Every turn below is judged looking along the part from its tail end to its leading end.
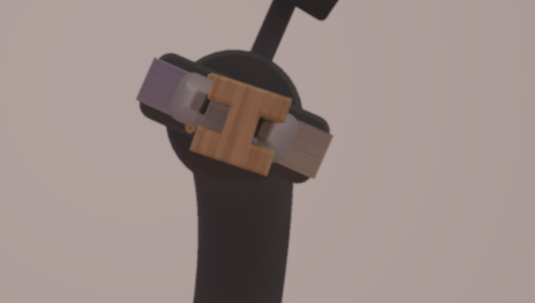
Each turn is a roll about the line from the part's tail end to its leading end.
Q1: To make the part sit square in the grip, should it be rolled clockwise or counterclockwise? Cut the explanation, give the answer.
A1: Counterclockwise
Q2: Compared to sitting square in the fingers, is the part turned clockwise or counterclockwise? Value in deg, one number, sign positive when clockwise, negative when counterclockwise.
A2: 5
